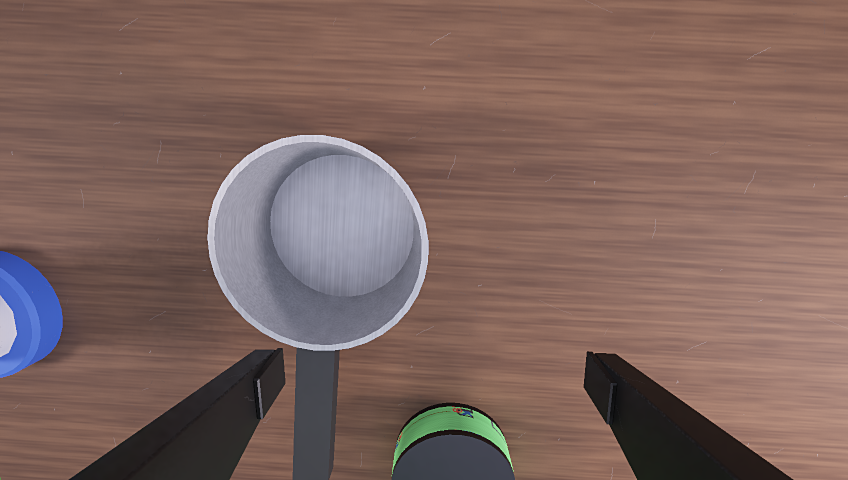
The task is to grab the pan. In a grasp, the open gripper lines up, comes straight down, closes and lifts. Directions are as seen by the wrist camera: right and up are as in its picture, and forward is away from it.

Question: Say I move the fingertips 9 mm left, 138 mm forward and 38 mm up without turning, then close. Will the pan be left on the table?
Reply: No.
